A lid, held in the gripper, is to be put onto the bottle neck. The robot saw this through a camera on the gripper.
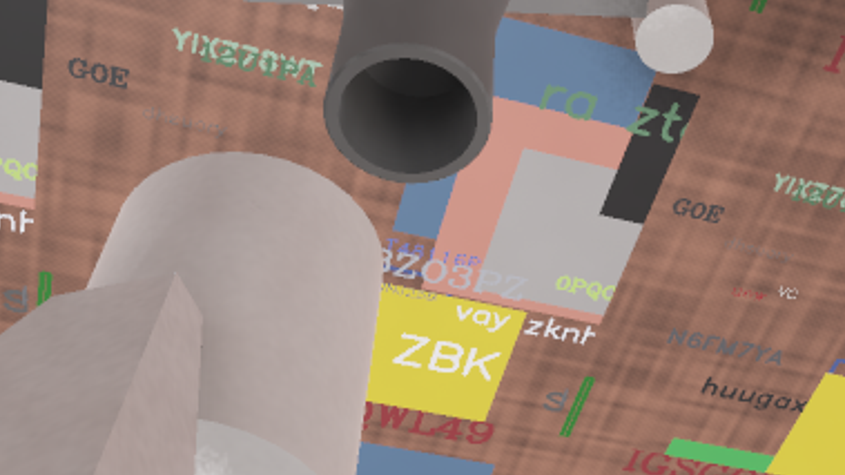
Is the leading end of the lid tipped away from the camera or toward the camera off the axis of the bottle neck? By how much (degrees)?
0°
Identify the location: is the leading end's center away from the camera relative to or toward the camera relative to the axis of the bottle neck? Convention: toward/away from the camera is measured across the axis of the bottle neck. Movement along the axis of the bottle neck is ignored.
Away
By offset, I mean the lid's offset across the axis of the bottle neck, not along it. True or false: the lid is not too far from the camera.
False
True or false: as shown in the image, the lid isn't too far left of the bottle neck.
False
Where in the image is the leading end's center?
x=251, y=257
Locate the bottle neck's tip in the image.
x=408, y=118
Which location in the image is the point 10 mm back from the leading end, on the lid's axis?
x=225, y=349
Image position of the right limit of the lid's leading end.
x=381, y=280
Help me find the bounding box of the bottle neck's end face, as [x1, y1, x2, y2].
[322, 44, 491, 185]
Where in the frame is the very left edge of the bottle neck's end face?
x=323, y=100
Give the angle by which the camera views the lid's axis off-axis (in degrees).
42°
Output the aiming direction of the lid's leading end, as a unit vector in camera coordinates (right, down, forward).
[-0.05, -0.59, 0.81]
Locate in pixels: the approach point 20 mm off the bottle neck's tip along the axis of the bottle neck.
x=388, y=268
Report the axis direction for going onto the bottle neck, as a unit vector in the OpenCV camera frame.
[-0.05, -0.59, 0.81]
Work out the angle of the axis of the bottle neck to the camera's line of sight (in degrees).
34°
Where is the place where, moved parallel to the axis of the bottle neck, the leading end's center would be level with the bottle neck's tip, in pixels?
x=283, y=143
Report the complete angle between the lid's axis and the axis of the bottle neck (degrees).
0°
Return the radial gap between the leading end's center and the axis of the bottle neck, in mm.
11 mm
